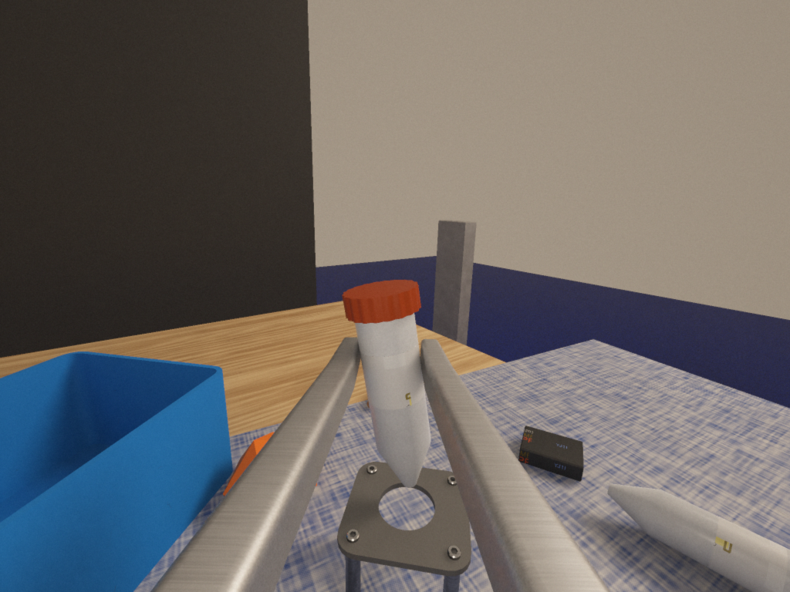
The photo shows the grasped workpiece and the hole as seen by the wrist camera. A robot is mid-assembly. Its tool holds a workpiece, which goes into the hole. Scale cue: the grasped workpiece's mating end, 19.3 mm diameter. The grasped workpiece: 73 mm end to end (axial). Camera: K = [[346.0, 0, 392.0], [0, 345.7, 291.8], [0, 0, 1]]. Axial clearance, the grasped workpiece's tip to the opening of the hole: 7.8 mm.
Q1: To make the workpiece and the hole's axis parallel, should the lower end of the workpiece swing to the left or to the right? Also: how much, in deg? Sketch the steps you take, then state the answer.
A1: Lower end at [409, 482]
50 mm back along its center line: [390, 355]
If it were straight, that would be at [415, 355]
The difference has a component of 25.2 px to the left
At about 3.05 px/mm, that's 25.2 / 3.05 = 8.3 mm
Its upper end leans asin(8.3 / 50) = 10° that way, so its lower end points to the right
Answer: 10 degrees left
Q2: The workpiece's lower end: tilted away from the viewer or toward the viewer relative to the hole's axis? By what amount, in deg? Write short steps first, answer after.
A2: If it were straight, the workpiece would be seen about 47° from end-on
It's seen about 48° from end-on
Its upper end leans 48 - 47 = 1° away from the viewer, so its lower end points toward the viewer
Answer: 1 degree toward
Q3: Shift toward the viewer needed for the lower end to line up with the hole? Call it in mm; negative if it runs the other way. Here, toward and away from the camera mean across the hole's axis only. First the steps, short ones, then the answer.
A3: Lower end at [409, 482], hole at [406, 504]
Gap along the axis ≈ 7.8 mm
Pushed straight in, it lands at [409, 500]
Its miss has a component of 4.6 px away from the viewer
Scale that way ≈ 2.28 px/mm
Offset = 4.6 / 2.28 = 2.0 mm
Answer: 2.0
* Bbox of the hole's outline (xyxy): [378, 482, 434, 530]
